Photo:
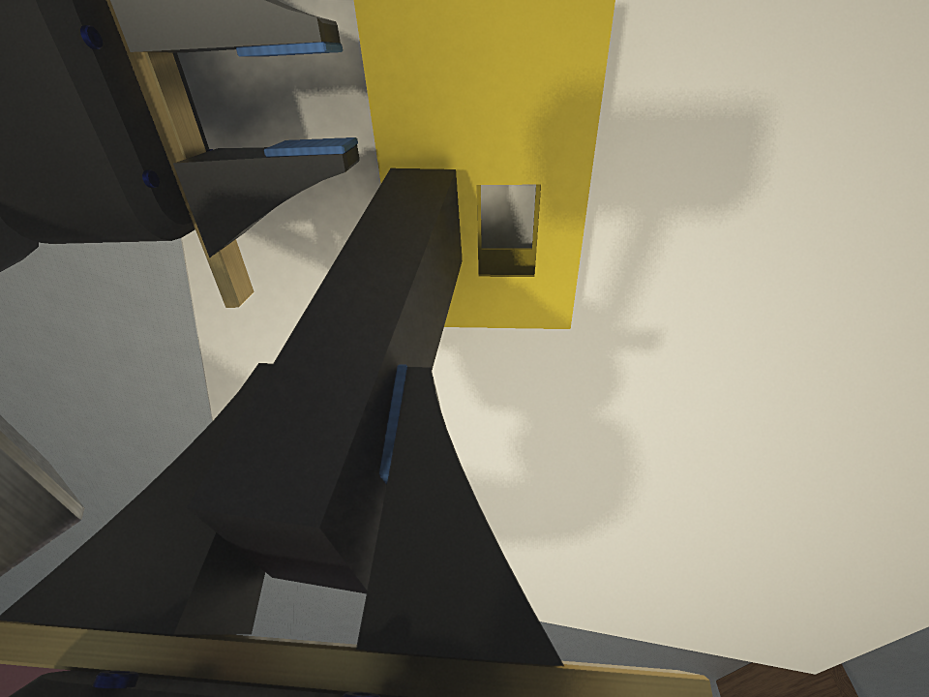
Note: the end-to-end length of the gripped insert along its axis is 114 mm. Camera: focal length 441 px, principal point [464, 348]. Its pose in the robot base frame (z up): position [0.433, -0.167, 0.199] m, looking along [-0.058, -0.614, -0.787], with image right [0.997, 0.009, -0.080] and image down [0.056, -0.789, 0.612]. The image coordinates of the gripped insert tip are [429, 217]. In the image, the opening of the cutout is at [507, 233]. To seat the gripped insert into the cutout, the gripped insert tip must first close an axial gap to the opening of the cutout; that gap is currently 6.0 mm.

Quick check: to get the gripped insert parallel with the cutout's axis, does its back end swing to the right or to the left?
Right

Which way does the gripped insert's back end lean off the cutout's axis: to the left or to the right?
Left

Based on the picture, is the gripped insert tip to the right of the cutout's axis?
No

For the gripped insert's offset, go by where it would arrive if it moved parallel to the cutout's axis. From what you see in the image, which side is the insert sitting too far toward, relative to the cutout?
The left

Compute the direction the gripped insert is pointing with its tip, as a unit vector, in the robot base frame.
[0.08, 0.16, -0.98]

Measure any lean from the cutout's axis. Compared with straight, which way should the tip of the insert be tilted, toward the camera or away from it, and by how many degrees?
Away from the camera, 10°

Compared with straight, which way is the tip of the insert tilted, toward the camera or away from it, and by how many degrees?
Toward the camera, 10°

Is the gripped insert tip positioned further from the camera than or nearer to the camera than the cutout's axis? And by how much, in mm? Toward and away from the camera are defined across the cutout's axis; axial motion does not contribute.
Nearer, 3 mm

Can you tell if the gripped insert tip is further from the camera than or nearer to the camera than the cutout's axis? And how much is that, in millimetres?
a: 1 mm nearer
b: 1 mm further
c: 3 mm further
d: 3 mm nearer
d

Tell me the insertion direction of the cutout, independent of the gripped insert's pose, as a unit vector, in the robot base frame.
[0.00, 0.00, -1.00]

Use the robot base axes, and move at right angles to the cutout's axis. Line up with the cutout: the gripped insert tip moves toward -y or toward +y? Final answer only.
-y

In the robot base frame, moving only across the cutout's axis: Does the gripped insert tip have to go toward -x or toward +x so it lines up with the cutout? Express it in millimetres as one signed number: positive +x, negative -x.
28
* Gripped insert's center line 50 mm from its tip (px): [390, 313]
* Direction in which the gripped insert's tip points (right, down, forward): [0.16, -0.73, 0.67]
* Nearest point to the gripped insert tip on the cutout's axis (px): [507, 240]
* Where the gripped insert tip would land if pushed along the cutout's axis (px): [431, 211]
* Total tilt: 11 deg
